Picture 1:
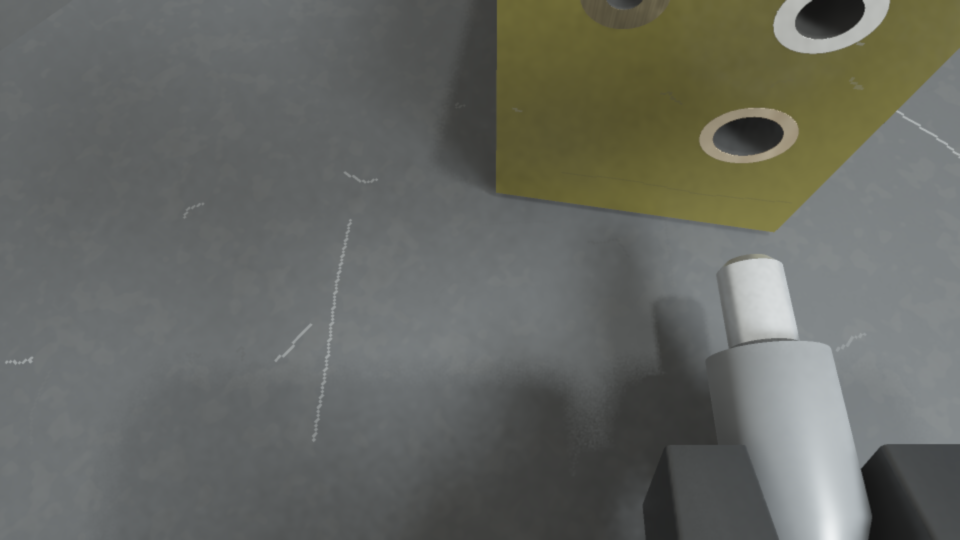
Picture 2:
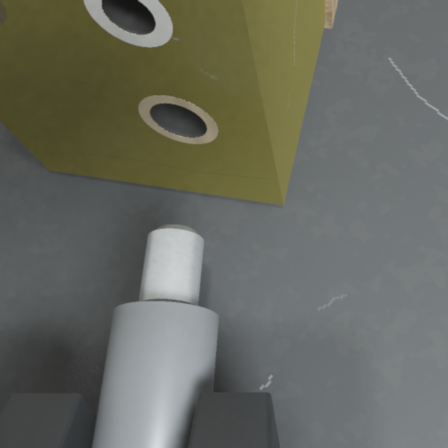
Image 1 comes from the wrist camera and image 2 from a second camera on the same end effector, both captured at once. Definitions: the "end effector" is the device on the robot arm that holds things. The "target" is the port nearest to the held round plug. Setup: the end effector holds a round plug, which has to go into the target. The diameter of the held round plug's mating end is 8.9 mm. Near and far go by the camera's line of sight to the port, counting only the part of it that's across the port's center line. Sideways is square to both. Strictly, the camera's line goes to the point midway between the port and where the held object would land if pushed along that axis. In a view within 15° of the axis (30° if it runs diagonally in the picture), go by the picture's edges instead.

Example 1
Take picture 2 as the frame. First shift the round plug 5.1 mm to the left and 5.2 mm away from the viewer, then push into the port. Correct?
Not yet. That move goes the wrong way. Swing the round plug's tail end 9 degrees to the left and 5 degrees away from the viewer, pivoting on its leading end. Shift the round plug 5.1 mm to the left and 5.2 mm toward the viewer. Then guide it straight in.
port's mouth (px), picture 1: (747, 137)
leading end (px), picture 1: (747, 262)
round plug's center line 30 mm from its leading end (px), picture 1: (790, 481)
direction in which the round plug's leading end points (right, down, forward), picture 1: [0.00, -0.92, 0.39]
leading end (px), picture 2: (177, 232)
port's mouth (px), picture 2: (178, 121)
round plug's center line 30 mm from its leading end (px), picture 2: (154, 425)
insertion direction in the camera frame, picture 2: [0.17, -0.91, 0.37]
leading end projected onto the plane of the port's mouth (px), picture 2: (203, 145)
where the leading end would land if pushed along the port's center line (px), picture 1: (747, 165)
